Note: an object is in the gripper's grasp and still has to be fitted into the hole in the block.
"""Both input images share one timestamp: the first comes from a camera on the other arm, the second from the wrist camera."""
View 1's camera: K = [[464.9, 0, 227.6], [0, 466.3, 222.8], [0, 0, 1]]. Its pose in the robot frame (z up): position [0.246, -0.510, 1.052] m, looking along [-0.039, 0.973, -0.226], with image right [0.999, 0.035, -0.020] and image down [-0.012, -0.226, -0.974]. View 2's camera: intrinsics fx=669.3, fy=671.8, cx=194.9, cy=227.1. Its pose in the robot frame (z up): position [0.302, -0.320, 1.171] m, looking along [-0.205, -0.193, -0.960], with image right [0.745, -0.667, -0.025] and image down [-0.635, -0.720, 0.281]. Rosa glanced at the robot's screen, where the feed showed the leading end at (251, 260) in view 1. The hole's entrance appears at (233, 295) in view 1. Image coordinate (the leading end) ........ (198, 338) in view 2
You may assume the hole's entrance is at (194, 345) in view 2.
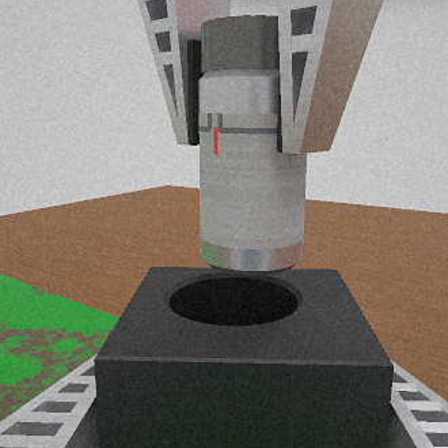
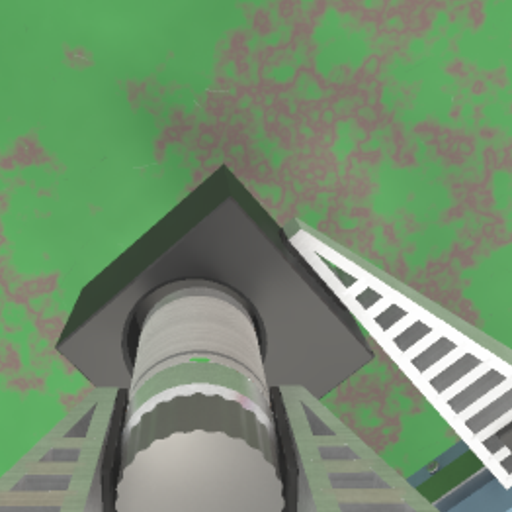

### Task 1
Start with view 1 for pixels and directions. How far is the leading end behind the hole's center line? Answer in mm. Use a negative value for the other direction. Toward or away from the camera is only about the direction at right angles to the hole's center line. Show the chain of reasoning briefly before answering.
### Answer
View 1: leading end at (251, 260), hole at (233, 295)
View 2: leading end at (198, 338), hole at (194, 345)
Let g be the gap along the axis, d the offset away from view 1's camera, and s the offset to the right in view 1
s ≈ 5.2 mm
In view 1 it looks 10.3 mm out along the axis: 0.93 g + 0.38 d - 0.01 s = 10.3
In view 2 it looks -1.7 mm out along the axis: 0.43 g - 0.66 d - 0.61 s = -1.7
Solving: g = 9.5 mm, d = 4.0 mm
Answer: 4.0

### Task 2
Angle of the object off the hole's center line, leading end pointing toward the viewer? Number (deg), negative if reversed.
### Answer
0
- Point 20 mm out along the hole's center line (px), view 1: (233, 229)
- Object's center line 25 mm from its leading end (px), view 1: (252, 177)
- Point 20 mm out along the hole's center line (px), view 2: (193, 379)
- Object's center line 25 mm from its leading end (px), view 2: (198, 385)
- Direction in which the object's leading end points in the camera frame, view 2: [0.00, -0.27, 0.96]
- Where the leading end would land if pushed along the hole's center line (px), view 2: (198, 323)
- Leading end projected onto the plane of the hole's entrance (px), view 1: (250, 290)
